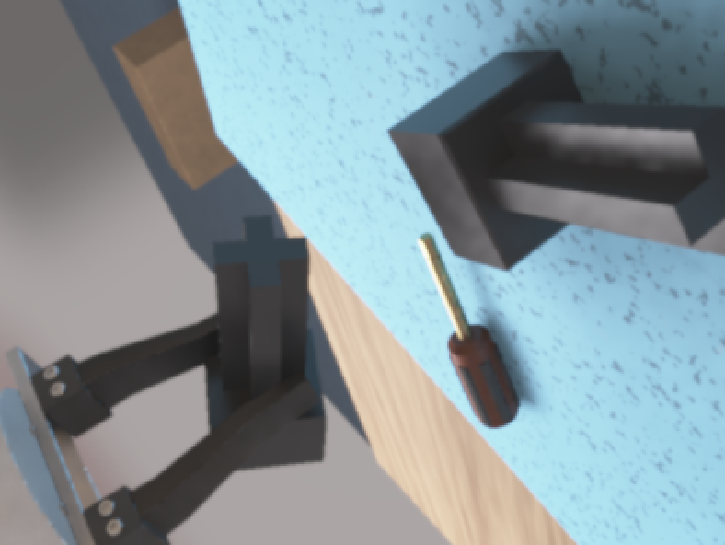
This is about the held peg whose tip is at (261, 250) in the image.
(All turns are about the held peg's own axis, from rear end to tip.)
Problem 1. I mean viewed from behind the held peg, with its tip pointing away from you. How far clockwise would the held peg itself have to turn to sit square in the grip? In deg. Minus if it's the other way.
20
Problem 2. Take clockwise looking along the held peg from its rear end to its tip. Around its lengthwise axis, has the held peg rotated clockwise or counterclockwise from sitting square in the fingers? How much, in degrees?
counterclockwise, 20°
